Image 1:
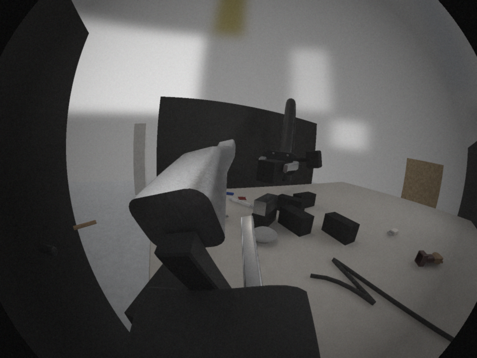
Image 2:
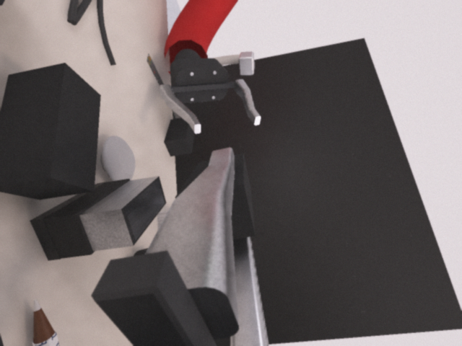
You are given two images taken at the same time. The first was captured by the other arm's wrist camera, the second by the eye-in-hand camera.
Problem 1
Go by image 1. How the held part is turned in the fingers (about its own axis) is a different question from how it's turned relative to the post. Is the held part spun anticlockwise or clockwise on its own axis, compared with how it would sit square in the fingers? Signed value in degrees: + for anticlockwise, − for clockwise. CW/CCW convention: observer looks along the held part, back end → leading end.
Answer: -12.2
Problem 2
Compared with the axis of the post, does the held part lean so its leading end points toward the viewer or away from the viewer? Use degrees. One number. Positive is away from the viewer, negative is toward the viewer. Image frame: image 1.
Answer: 0.8
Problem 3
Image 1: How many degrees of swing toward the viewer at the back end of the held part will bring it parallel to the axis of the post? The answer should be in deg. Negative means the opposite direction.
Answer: -0.8
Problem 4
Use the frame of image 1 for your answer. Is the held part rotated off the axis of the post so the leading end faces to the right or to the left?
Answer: left
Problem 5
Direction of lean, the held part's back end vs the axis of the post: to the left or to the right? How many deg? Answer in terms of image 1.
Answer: right, 2.5°
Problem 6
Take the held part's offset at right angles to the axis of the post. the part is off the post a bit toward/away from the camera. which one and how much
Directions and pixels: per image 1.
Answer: away, 2.0 mm
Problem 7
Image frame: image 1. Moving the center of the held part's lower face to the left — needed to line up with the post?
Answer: yes
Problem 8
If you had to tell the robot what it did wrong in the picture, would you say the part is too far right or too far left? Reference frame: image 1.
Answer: I'd say it's too far right.
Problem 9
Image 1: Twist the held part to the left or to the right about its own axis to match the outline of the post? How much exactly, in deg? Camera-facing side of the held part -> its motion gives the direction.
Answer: left, 1.1°
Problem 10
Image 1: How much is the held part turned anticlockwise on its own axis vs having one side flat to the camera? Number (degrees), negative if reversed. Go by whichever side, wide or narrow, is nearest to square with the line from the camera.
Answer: -19.1
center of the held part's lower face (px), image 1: [270, 179]
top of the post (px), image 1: [267, 197]
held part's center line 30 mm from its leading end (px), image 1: [273, 162]
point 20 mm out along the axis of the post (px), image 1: [268, 186]
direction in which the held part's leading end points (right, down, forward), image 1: [-0.10, 0.97, 0.21]
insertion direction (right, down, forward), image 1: [-0.06, 0.98, 0.19]
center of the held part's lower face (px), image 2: [195, 196]
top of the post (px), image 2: [148, 205]
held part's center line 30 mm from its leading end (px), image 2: [242, 187]
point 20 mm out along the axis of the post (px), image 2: [177, 201]
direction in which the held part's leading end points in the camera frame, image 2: [-0.97, 0.19, 0.11]
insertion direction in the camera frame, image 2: [-0.98, 0.15, 0.10]
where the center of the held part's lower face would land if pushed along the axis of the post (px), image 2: [145, 204]
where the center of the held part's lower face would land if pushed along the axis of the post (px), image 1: [268, 197]
